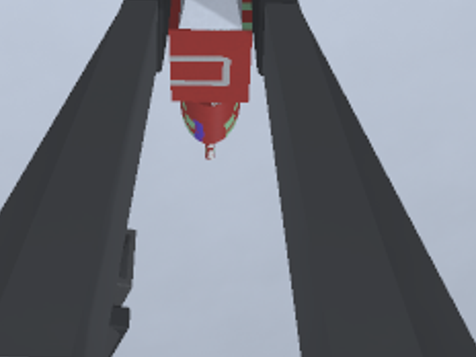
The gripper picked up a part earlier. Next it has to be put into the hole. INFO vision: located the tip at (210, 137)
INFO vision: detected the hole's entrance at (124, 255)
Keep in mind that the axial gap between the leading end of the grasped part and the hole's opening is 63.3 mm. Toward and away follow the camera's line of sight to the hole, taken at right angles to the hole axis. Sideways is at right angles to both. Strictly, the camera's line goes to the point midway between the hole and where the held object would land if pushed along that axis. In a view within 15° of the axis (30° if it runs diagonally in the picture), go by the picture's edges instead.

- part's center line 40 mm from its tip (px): (211, 6)
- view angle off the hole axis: 30°
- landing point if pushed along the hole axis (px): (131, 278)
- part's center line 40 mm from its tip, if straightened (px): (279, 13)
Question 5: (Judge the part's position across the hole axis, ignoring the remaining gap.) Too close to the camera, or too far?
Too close.
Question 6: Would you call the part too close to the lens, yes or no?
Yes
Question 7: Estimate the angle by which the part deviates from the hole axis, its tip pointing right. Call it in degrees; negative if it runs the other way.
17
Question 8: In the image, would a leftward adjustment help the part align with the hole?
Yes
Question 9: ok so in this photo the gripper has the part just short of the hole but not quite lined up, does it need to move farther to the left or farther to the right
farther to the left
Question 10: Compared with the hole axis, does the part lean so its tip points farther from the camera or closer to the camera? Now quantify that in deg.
farther, 8°
